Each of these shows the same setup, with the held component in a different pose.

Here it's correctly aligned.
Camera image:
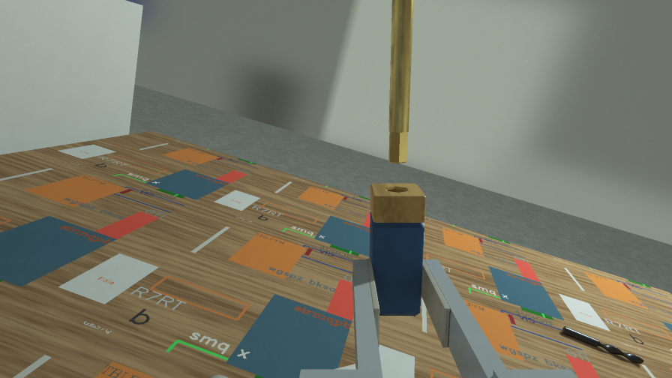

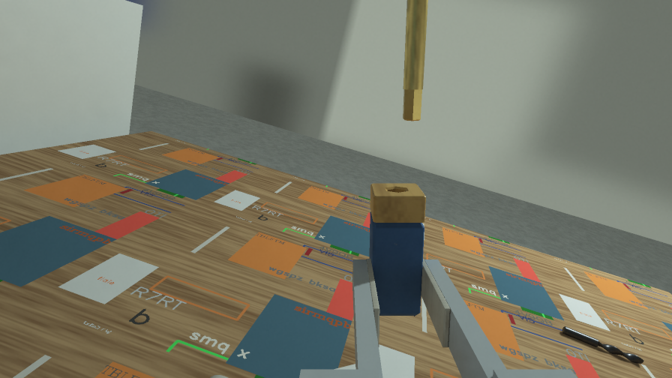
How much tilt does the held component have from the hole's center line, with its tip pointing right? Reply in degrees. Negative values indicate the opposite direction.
-1
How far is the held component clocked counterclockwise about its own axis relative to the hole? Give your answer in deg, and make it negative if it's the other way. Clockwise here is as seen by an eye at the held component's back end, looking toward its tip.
-2
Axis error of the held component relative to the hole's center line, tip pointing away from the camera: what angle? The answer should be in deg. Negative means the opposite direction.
+3

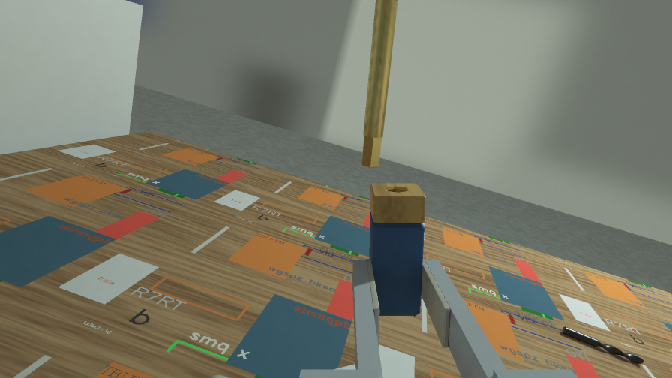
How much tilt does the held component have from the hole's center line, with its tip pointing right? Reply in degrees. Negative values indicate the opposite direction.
-5
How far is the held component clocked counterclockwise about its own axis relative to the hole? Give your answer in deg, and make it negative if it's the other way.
-1
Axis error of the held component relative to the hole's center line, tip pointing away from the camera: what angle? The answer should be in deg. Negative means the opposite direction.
+4

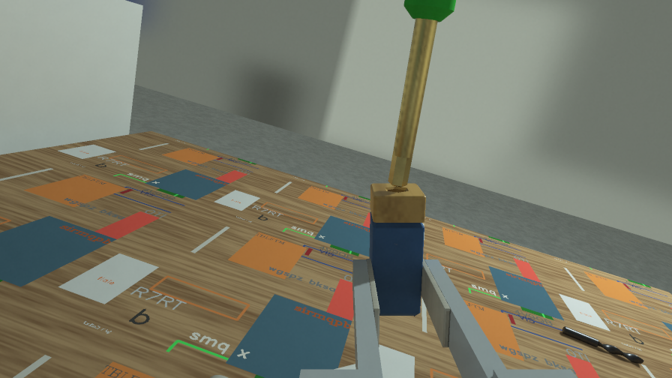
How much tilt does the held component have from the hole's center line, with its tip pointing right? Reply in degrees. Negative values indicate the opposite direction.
-8
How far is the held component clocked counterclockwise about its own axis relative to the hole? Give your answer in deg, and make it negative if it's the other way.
+18
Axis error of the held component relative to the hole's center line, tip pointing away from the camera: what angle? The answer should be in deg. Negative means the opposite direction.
+5

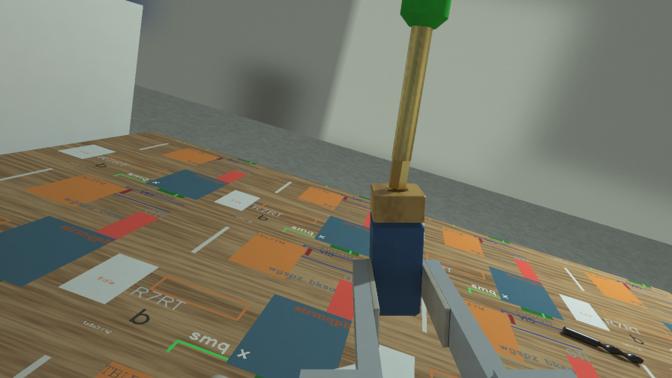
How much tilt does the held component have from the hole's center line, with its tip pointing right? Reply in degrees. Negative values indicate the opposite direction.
-7
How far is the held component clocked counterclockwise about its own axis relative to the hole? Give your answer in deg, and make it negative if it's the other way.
0
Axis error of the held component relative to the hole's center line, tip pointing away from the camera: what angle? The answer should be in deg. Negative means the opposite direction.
+2

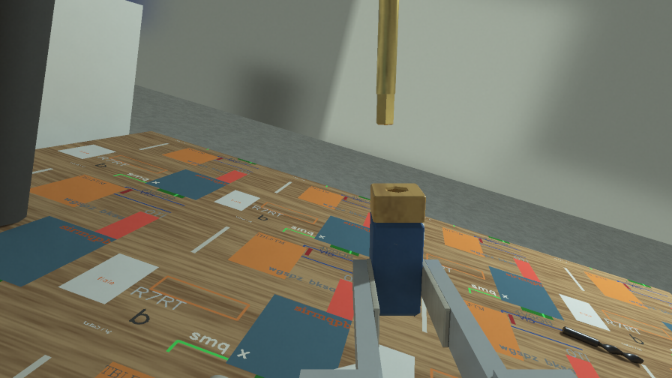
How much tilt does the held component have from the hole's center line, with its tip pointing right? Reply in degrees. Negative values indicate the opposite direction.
-1
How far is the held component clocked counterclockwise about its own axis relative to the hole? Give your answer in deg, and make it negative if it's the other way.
0
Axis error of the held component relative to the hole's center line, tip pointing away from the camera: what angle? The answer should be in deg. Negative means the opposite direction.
0

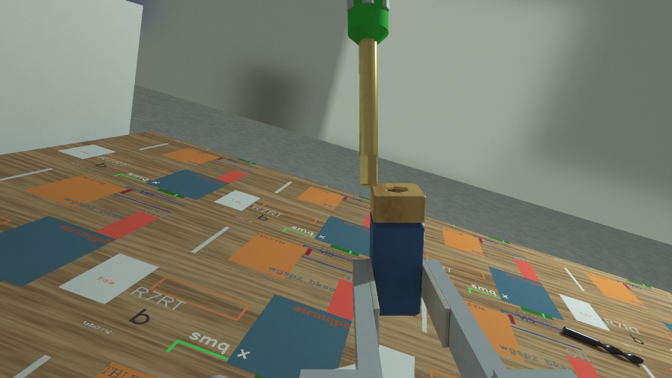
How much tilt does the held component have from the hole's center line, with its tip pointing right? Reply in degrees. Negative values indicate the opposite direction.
+2
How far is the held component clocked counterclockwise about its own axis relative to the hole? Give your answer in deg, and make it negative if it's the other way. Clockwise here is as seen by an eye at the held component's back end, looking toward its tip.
-10
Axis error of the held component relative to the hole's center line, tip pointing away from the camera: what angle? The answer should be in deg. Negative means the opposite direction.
-20

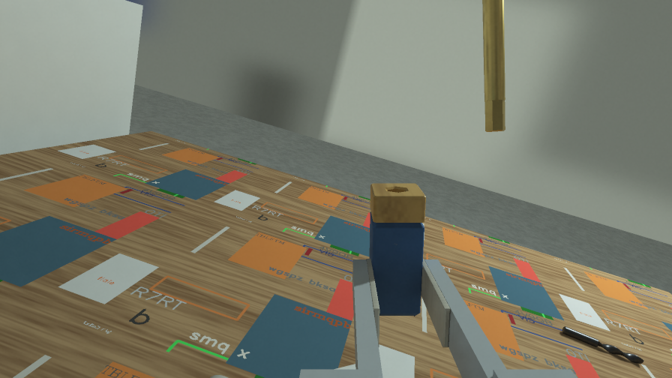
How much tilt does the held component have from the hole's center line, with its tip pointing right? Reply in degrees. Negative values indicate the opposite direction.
+5
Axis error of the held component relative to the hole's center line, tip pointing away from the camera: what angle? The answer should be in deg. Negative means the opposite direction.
-6
